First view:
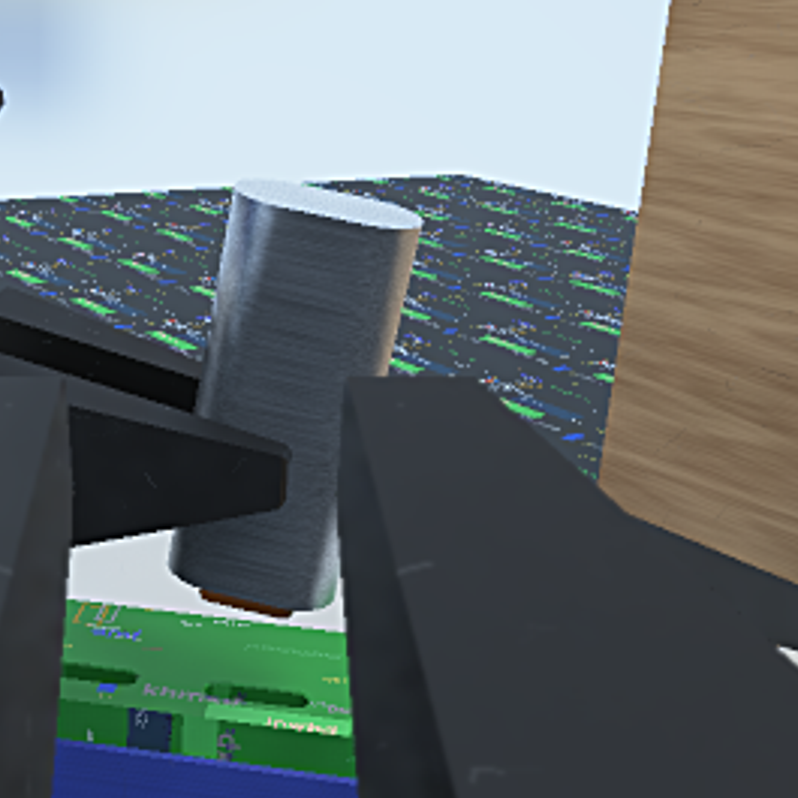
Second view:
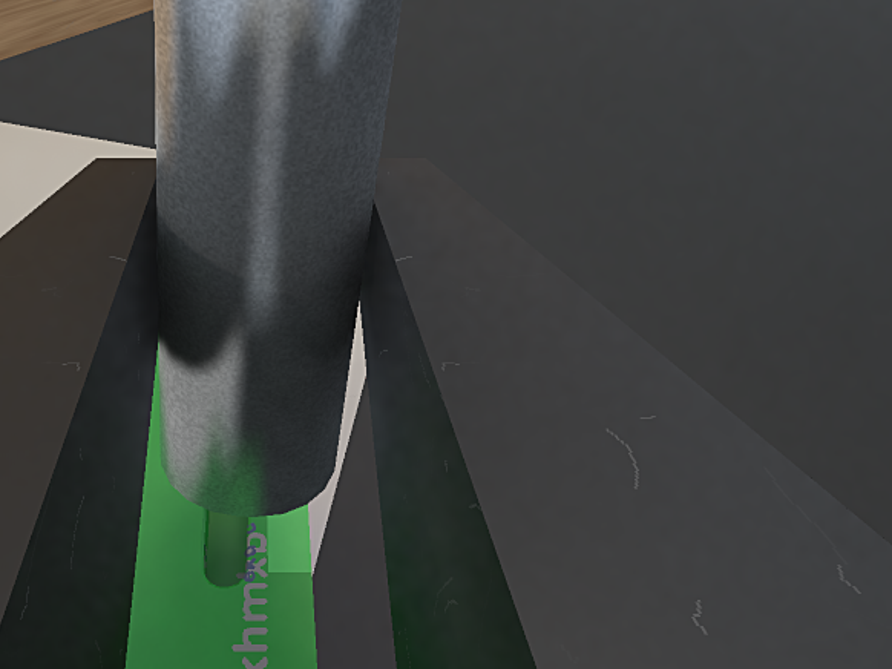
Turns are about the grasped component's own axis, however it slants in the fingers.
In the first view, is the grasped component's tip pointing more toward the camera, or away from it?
Away

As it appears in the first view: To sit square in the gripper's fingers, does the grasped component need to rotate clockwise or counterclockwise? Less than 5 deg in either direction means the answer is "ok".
ok
